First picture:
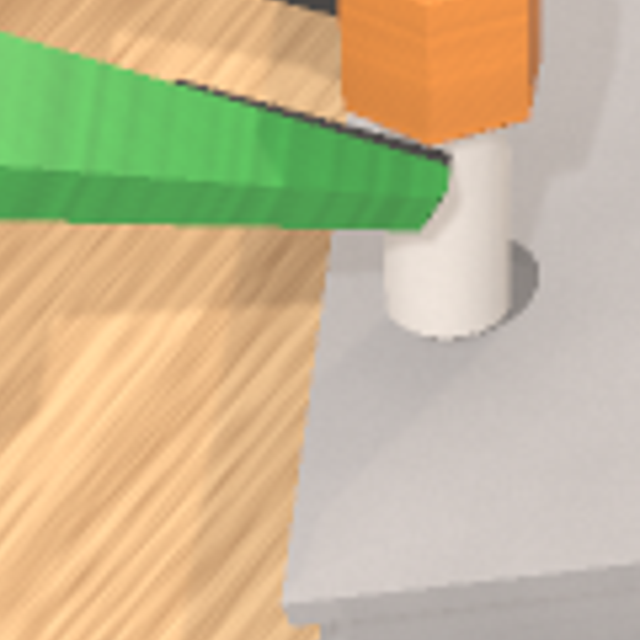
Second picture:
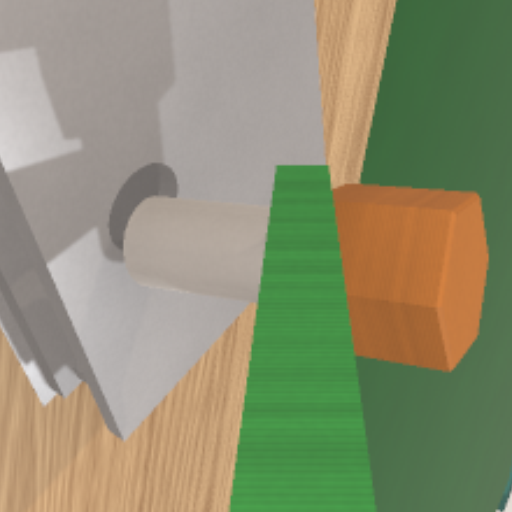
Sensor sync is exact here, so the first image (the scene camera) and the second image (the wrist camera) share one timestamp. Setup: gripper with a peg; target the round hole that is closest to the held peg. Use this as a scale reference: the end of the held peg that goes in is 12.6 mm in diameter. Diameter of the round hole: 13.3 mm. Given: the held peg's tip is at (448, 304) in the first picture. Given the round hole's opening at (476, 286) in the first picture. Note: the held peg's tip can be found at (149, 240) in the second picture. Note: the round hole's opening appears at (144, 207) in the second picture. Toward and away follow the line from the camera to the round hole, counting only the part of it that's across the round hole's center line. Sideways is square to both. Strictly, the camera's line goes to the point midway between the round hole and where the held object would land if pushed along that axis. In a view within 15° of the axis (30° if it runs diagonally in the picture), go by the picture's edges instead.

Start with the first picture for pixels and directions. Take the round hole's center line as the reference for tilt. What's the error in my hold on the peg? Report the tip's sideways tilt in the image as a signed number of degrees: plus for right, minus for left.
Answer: -16°

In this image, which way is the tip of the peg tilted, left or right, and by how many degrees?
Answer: Left, 16 degrees

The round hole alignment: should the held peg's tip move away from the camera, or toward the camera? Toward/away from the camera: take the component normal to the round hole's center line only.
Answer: Away

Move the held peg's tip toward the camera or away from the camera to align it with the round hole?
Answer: Away

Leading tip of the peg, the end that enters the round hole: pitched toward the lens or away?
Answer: Toward the lens

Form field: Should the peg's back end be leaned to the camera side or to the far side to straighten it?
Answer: The back end should be leaned 6° to the camera side.

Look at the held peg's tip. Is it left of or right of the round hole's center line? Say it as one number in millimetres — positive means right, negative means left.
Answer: -3

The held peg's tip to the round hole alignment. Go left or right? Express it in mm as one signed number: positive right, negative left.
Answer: 3

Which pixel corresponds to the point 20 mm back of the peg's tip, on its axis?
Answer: (444, 147)

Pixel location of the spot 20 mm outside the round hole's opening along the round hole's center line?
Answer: (423, 157)

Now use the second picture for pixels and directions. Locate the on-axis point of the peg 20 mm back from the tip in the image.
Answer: (274, 255)

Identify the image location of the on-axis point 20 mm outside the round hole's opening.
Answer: (257, 265)

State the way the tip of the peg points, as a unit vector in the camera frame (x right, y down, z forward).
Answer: [-0.89, -0.05, 0.45]

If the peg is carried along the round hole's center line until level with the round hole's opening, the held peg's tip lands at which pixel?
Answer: (139, 235)

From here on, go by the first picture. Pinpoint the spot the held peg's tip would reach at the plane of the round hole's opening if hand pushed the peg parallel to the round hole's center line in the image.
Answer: (453, 316)

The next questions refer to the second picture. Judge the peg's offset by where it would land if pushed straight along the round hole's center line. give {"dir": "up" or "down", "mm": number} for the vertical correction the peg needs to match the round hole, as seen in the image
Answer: {"dir": "up", "mm": 4}
